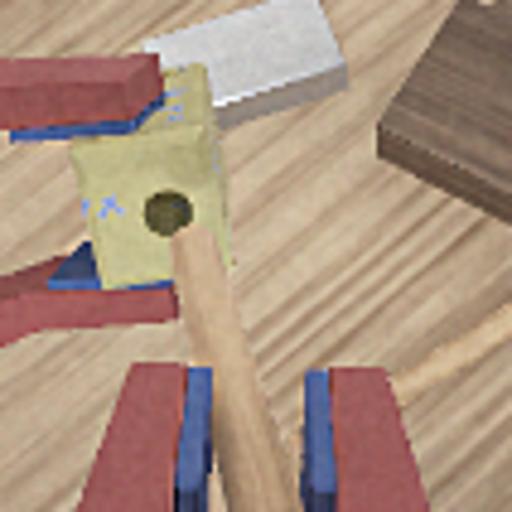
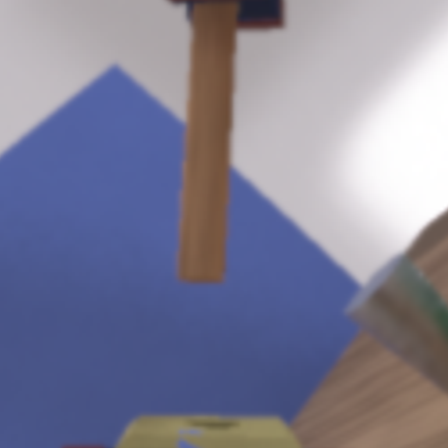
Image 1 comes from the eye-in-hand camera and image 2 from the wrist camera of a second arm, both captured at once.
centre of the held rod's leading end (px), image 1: (192, 248)
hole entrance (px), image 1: (168, 215)
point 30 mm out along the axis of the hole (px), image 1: (161, 296)
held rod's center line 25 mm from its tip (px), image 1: (215, 330)
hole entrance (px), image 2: (214, 422)
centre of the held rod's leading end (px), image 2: (200, 280)
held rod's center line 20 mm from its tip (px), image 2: (207, 153)
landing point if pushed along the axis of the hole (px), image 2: (198, 417)
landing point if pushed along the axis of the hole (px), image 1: (194, 196)

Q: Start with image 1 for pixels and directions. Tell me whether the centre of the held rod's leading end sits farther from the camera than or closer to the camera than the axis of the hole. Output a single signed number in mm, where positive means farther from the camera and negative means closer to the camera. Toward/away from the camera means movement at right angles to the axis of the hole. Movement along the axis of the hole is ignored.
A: -3.6

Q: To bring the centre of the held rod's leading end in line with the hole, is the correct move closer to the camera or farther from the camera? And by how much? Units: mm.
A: 3.6 mm farther

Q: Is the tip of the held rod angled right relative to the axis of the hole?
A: no

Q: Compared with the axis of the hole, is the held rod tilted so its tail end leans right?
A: yes

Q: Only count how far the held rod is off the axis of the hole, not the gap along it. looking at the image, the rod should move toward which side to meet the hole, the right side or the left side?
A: the left side

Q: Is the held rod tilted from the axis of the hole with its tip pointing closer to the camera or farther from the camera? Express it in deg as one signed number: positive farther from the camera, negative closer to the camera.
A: -1

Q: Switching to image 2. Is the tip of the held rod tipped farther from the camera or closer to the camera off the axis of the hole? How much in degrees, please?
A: 7° closer

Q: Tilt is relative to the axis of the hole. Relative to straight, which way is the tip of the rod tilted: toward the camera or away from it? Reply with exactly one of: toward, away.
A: toward

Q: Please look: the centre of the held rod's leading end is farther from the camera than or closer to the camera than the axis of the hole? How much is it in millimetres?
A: 4.8 mm farther

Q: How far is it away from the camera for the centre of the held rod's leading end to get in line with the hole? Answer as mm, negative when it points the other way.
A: -4.8
